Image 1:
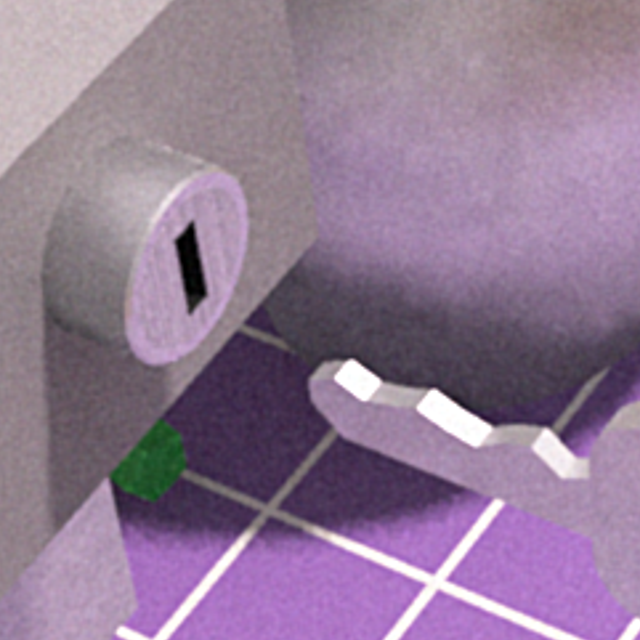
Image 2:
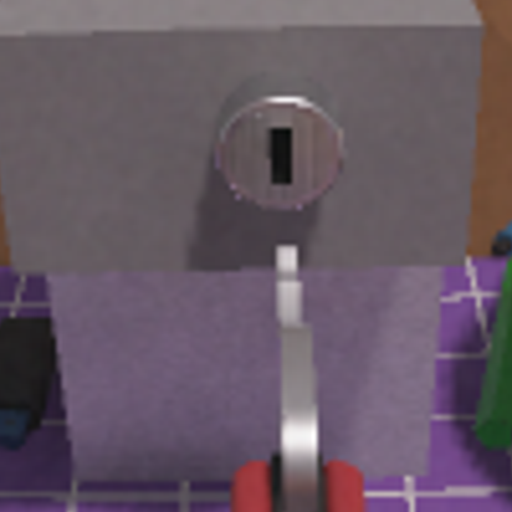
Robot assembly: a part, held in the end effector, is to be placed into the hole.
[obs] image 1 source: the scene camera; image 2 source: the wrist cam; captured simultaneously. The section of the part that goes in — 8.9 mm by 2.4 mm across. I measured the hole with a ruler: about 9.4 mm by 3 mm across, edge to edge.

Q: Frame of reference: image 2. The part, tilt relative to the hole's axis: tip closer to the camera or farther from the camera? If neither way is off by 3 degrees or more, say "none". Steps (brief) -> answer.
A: If it were straight, the part would be seen about 33° from end-on
It's seen about 34° from end-on
Its rear end leans 34 - 33 = 1° farther from the camera, so its tip points closer to the camera
=> none
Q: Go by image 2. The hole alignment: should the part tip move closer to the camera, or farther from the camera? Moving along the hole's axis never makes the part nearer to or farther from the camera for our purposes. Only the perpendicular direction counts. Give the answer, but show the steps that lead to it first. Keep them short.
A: Image 2: tip at (286, 254), hole at (280, 156)
Image 1: tip at (317, 381), hole at (190, 268)
Let g be the gap along the axis, d the offset away from image 2's camera, and s the offset to the right in image 2
s ≈ 0.2 mm
In image 2 it looks 13.7 mm out along the axis: 0.48 g + 0.88 d = 13.7
In image 1 it looks 13.9 mm out along the axis: 0.87 g + 0.39 d + 0.29 s = 13.9
Solving: g = 11.8 mm, d = 9.1 mm
=> closer
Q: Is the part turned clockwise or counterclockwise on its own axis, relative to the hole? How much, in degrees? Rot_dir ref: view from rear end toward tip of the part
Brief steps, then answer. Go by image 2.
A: Across its tip, its midline runs from (277, 254) to (295, 254)
Matched to the hole, that would run from (277, 255) to (295, 254)
So it's rolled about 1° clockwise
=> clockwise, 1 degree
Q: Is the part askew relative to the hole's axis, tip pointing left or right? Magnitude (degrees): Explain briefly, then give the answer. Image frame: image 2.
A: Tip at (286, 254)
30 mm back along its center line: (292, 394)
If it were straight, that would be at (291, 393)
The difference has a component of 0.7 px right
At about 8.4 px/mm, that's 0.7 / 8.4 = 0.1 mm
Its rear end leans asin(0.1 / 30) = 0° that way
=> 0 degrees
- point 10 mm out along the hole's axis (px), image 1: (286, 305)
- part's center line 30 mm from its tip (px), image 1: (616, 501)
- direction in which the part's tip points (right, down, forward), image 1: [-0.85, -0.34, 0.40]
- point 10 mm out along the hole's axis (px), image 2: (282, 191)
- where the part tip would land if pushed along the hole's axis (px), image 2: (284, 210)
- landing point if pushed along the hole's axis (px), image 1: (207, 337)
